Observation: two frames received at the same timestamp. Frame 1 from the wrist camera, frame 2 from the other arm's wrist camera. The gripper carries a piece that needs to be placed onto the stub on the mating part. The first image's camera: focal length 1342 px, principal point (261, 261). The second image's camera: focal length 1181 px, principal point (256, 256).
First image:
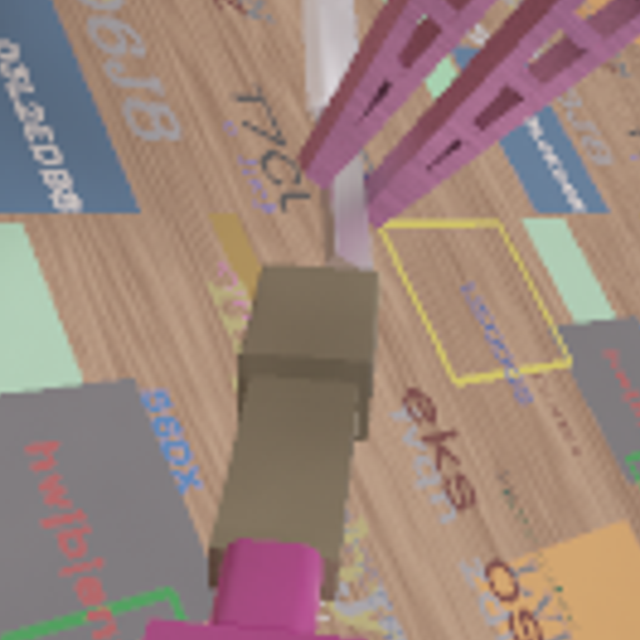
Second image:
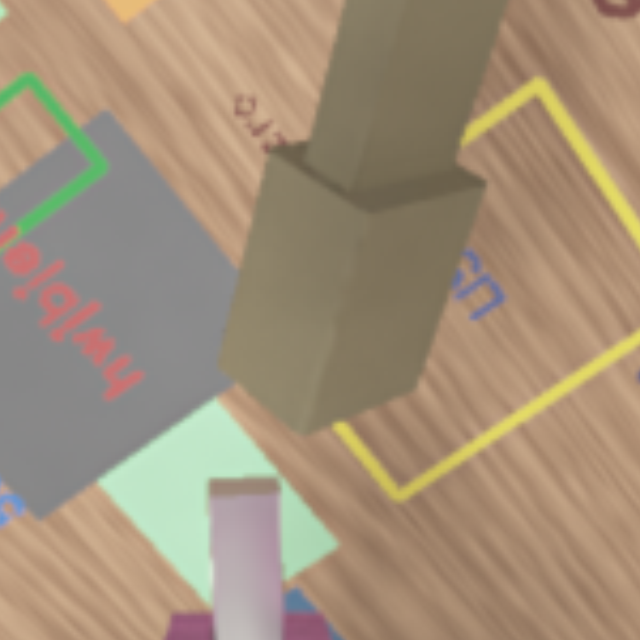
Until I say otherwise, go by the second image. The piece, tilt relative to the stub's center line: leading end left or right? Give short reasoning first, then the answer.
Leading end at (317, 379)
30 mm back along its center line: (417, 37)
If it were straight, that would be at (318, 20)
The difference has a component of 98.0 px right
At about 14.05 px/mm, that's 98.0 / 14.05 = 7.0 mm
Its rear end leans asin(7.0 / 30) = 13° that way, so its leading end points left
Final answer: Left
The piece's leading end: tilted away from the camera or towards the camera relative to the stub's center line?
Away
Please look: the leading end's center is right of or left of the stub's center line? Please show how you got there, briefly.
Leading end at (317, 379), stub at (243, 486)
Gap along the axis ≈ 11.2 mm
Pushed straight on, it lands at (317, 489)
Its miss has a component of 73.8 px right
Scale that way ≈ 11.48 px/mm
Offset = 73.8 / 11.48 = 6.4 mm
Final answer: Right
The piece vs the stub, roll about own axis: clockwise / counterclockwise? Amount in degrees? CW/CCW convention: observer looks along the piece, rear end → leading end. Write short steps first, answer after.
Across its leading end, its midline runs from (275, 345) to (363, 415)
Matched to the stub, that would run from (311, 343) to (325, 418)
So it's rolled about 38° counterclockwise
Final answer: Counterclockwise, 38 degrees
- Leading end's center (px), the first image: (320, 303)
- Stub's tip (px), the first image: (349, 272)
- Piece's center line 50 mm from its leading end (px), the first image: (269, 592)
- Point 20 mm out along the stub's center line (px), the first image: (358, 384)
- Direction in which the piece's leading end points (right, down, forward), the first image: [0.13, -0.49, 0.86]
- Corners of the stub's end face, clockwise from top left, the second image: (206, 479), (279, 474), (281, 493), (207, 497)
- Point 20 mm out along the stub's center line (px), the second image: (237, 281)
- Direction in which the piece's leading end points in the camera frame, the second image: [-0.21, 0.85, 0.47]
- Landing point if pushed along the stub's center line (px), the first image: (317, 244)
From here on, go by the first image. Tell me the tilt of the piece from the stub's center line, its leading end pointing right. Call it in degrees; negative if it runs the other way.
6
